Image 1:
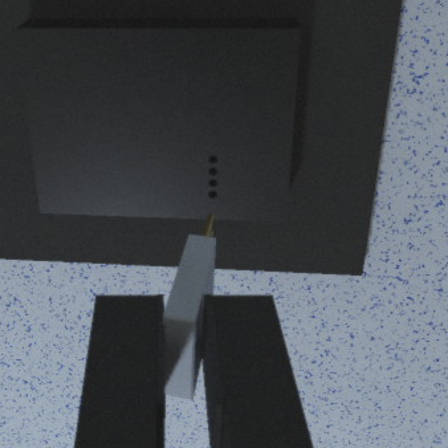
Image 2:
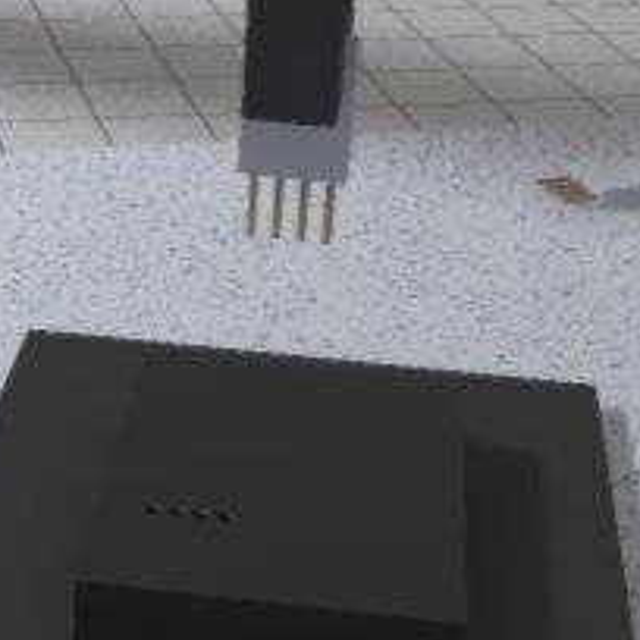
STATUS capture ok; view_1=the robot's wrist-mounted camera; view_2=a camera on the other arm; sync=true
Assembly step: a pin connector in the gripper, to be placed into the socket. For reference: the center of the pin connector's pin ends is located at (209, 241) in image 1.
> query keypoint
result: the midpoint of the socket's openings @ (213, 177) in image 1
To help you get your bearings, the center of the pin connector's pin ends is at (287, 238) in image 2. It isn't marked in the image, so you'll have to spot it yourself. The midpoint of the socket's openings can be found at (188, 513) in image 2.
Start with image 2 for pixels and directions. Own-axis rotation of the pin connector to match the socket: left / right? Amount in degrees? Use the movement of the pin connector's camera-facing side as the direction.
right, 2°

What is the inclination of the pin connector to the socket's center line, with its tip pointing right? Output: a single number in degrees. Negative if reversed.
-1

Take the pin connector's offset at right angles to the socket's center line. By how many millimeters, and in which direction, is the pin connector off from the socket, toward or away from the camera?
0.9 mm toward the camera

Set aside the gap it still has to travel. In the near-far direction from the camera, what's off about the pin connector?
It's too near the camera.

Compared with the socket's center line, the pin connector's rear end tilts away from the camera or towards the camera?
away
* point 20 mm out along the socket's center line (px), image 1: (211, 219)
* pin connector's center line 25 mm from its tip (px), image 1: (183, 340)
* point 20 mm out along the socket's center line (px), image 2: (195, 390)
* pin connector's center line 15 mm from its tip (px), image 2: (296, 132)
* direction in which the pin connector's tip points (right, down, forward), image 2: [-0.07, 0.98, 0.20]
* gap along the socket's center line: 44.6 mm
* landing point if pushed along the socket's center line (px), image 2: (268, 522)
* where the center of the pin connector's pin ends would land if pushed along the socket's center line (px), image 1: (214, 137)
